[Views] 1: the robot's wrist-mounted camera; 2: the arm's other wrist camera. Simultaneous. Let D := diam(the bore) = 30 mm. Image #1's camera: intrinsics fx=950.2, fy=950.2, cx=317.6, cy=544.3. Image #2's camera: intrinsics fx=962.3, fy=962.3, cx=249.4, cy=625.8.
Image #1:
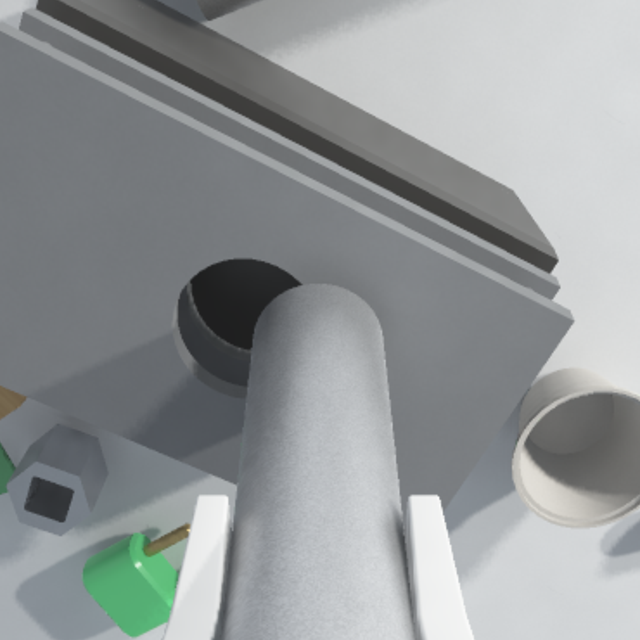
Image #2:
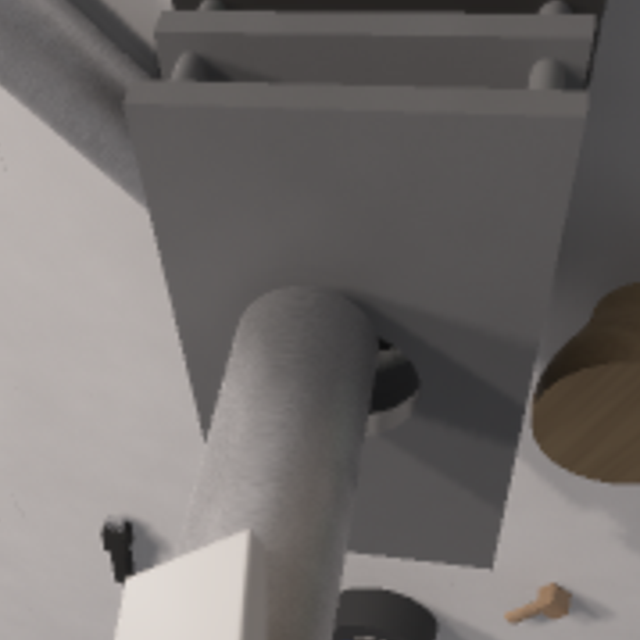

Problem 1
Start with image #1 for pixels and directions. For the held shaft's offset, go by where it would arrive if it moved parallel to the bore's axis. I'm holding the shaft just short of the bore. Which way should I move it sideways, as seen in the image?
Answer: Left.
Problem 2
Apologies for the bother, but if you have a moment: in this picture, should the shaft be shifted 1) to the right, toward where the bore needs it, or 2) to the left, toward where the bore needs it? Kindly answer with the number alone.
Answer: 2
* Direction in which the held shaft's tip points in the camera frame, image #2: [0.18, -0.84, 0.51]
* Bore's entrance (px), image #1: (247, 332)
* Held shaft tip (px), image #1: (318, 344)
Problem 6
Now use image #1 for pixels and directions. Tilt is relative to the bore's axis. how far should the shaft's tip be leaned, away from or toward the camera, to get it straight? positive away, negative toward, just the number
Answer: +3°
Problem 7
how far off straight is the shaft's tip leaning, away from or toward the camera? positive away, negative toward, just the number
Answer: -3°
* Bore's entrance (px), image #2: (342, 385)
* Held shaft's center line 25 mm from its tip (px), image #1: (318, 413)
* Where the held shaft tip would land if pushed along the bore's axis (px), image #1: (318, 337)
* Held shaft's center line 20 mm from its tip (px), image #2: (289, 427)
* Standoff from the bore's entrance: 3.3 mm
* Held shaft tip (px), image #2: (307, 345)
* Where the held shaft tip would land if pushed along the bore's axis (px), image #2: (310, 332)
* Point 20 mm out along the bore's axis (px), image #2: (323, 468)
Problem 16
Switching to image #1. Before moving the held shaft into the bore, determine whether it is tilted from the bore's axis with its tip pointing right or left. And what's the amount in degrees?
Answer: 4 degrees left
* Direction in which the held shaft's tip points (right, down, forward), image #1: [0.00, -0.65, 0.76]
